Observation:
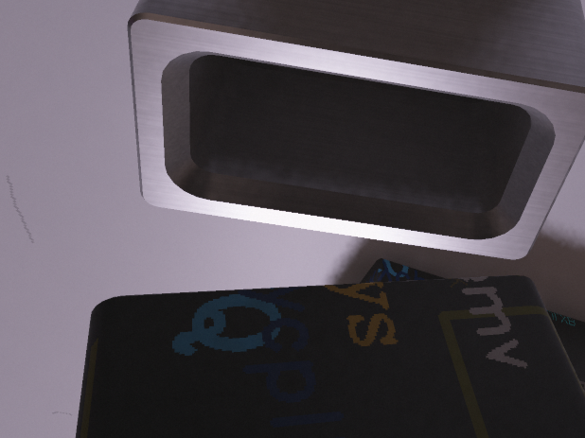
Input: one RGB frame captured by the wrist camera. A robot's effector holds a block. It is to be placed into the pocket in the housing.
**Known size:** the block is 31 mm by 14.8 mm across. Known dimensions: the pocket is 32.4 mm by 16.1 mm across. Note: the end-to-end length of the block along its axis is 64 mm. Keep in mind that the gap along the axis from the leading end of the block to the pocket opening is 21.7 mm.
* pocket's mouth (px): [353, 155]
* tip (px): [320, 348]
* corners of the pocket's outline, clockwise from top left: [183, 64], [540, 123], [494, 231], [185, 184]
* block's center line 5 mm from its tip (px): [330, 409]
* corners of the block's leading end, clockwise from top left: [97, 296], [531, 274], [487, 388], [105, 424]
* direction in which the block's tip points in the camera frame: [-0.22, -0.57, 0.79]
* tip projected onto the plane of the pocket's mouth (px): [349, 140]
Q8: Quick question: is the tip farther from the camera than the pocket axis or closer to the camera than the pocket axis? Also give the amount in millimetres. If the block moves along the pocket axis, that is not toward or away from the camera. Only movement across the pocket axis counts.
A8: closer, 2.0 mm
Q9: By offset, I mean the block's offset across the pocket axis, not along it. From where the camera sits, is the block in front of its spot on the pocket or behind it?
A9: in front
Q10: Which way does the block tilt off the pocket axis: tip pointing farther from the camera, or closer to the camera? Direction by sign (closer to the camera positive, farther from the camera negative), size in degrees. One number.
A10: -8
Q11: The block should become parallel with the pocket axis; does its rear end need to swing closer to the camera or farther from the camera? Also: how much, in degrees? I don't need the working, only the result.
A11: farther, 8°
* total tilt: 17°
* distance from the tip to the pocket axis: 2.1 mm
